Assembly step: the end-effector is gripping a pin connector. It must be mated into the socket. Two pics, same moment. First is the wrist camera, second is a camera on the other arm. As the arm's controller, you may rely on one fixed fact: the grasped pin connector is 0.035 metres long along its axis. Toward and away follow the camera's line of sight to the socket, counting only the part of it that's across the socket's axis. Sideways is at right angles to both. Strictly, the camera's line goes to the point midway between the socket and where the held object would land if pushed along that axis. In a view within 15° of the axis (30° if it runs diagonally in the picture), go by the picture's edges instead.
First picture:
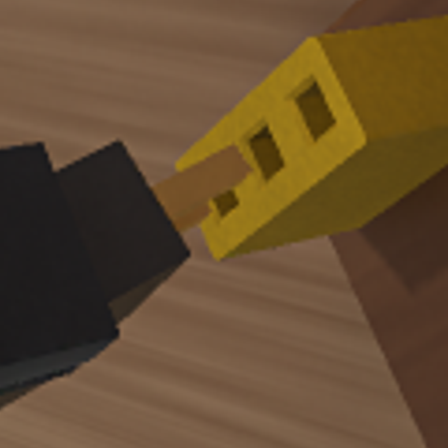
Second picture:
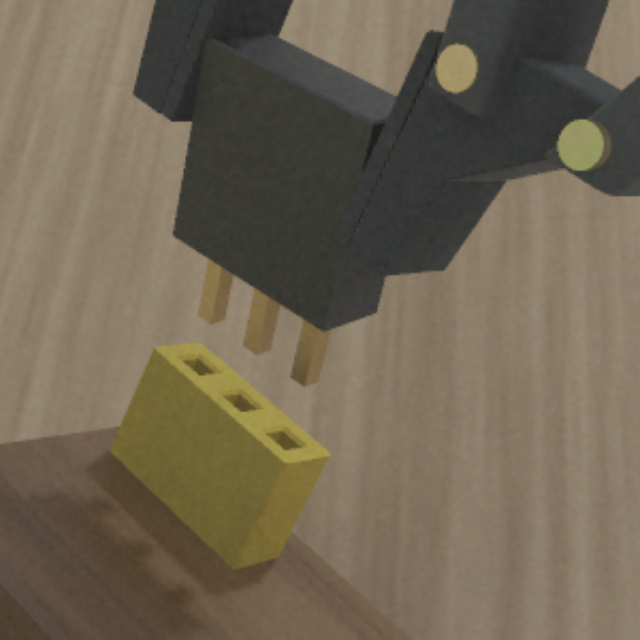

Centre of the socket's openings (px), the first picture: [262, 153]
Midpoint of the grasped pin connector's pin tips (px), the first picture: [198, 203]
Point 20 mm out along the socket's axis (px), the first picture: [56, 193]
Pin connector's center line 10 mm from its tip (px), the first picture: [99, 257]
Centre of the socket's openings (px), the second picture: [241, 400]
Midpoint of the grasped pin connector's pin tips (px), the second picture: [256, 348]
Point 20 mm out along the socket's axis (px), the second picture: [306, 262]
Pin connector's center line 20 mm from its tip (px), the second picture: [288, 197]
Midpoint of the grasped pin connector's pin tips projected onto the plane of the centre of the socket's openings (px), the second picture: [229, 406]
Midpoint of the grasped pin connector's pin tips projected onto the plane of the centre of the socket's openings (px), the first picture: [283, 185]

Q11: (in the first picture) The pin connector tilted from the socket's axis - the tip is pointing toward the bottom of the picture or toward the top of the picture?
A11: Up

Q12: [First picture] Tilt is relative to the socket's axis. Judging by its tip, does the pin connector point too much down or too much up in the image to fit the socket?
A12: up

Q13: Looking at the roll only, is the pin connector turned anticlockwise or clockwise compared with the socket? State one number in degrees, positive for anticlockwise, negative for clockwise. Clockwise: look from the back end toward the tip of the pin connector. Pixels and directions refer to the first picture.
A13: +1

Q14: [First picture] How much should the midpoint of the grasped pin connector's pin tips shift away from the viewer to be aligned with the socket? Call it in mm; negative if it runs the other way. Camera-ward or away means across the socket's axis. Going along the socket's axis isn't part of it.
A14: +2

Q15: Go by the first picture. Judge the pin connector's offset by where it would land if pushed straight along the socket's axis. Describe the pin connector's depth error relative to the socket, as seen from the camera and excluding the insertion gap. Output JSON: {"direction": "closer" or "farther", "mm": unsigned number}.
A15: {"direction": "closer", "mm": 2}

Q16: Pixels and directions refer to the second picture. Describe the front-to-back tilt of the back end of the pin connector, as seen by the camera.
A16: Leaning toward the camera

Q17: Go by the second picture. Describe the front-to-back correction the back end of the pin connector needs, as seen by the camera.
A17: Leaning away from the camera
